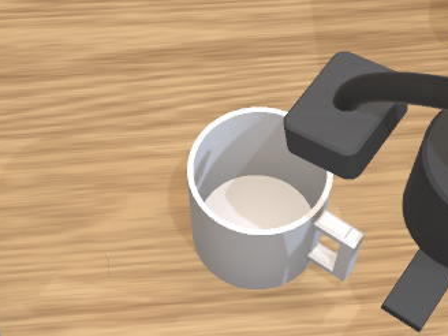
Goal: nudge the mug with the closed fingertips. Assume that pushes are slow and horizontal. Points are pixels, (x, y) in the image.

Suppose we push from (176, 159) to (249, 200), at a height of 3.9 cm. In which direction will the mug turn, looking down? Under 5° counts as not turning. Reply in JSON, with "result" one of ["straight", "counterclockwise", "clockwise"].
{"result": "straight"}

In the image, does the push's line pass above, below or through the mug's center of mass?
Through it

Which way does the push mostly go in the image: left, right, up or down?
right
